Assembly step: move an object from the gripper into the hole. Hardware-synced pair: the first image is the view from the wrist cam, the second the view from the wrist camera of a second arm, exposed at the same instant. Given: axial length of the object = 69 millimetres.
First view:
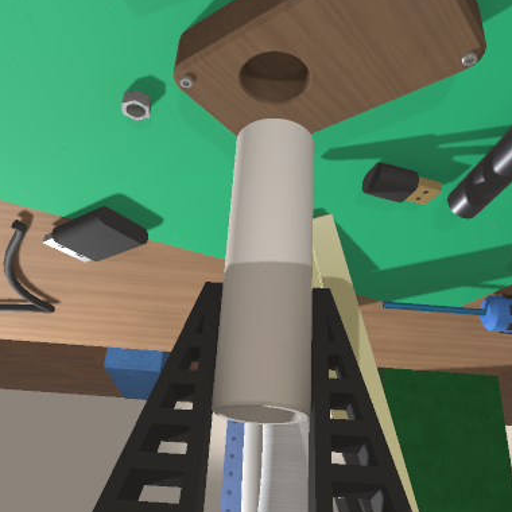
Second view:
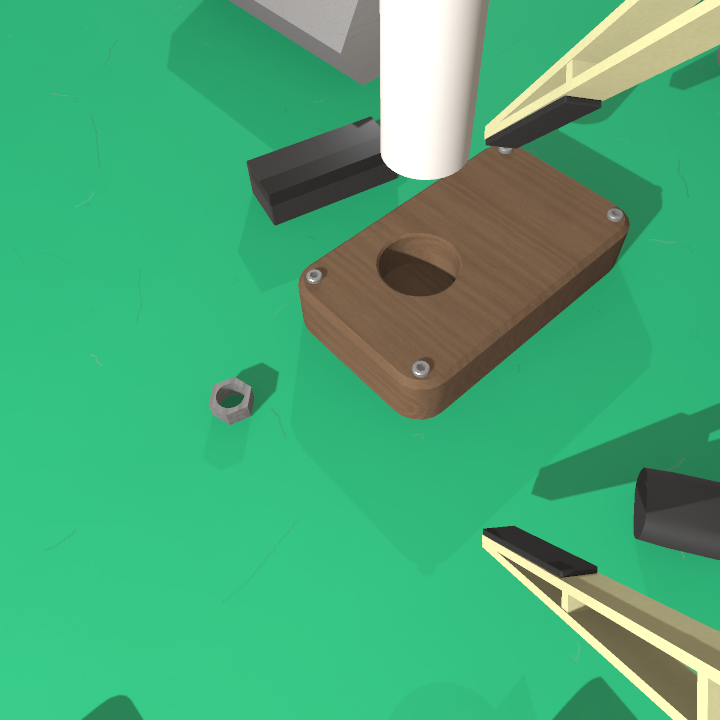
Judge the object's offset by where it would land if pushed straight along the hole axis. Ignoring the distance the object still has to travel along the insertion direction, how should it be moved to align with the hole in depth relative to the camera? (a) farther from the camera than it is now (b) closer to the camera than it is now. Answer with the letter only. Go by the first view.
a

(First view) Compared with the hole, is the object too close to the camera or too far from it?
Too close

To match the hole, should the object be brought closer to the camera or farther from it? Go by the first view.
Farther

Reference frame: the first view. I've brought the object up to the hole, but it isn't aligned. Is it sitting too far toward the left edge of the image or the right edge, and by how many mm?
The right edge, 1.0 mm

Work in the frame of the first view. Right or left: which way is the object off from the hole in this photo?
It's off to the right.
